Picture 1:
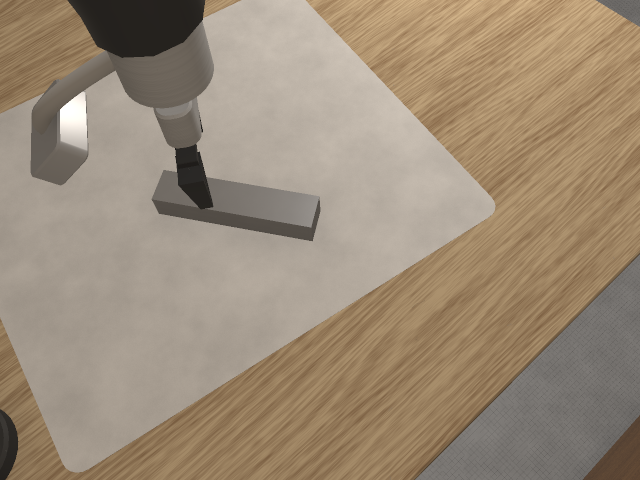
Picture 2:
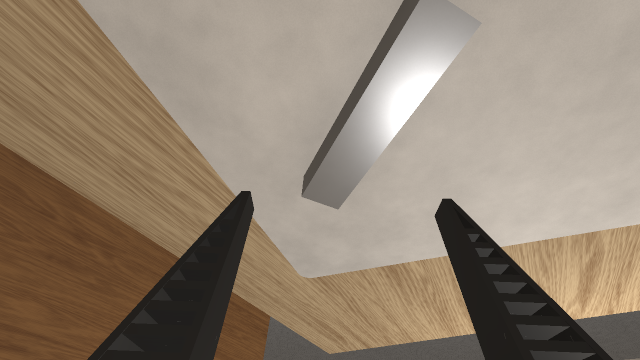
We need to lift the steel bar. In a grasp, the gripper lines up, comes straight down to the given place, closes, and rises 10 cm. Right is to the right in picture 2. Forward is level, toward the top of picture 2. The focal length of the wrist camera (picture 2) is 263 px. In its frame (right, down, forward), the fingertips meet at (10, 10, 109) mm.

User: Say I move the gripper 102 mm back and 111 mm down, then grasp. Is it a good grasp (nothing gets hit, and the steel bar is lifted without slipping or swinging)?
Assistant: No

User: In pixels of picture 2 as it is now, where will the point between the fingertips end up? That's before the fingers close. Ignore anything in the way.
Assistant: (333, 193)

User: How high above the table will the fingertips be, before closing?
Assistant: 8 mm
